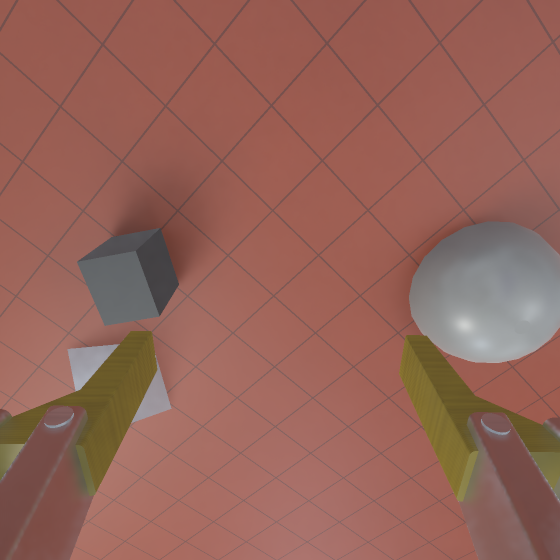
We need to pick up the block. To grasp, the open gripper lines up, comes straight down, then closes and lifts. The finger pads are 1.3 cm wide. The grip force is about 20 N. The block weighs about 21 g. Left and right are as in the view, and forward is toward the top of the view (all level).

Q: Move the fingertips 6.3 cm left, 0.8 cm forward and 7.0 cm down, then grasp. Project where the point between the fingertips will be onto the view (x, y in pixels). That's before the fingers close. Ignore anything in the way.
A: (134, 243)

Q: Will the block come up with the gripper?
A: Yes

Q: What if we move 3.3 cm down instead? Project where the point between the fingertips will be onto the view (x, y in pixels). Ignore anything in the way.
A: (279, 297)

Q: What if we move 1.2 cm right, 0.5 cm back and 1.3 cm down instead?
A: (319, 340)

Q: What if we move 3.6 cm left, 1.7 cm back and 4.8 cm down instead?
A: (189, 318)

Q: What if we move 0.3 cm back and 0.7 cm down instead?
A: (278, 350)
